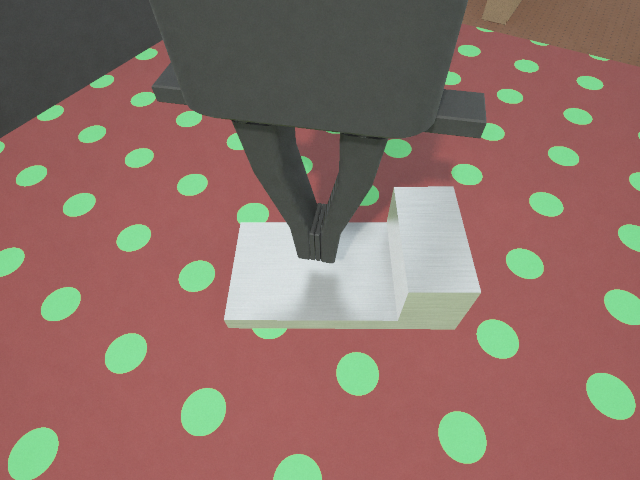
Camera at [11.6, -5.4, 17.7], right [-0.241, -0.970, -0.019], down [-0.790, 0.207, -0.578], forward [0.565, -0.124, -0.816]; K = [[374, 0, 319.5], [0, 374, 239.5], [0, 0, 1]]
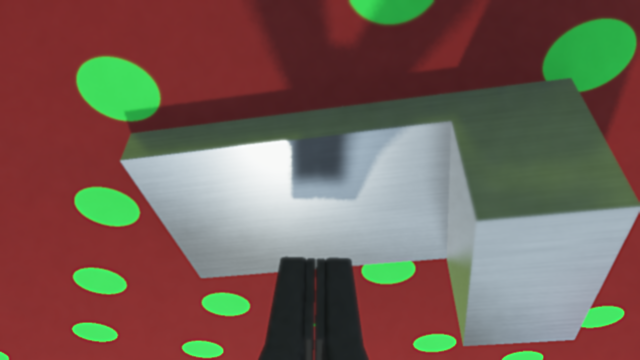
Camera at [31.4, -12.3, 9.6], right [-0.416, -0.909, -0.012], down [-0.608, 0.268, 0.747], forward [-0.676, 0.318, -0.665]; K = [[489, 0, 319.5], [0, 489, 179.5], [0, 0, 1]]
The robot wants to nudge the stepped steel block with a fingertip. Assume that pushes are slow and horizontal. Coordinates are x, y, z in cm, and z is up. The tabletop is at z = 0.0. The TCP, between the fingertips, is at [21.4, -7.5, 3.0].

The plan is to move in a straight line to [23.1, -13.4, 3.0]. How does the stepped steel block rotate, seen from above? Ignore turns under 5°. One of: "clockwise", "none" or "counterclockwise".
clockwise

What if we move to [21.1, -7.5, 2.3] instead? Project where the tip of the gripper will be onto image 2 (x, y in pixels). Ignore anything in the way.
[320, 255]

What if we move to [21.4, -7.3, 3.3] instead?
[309, 287]
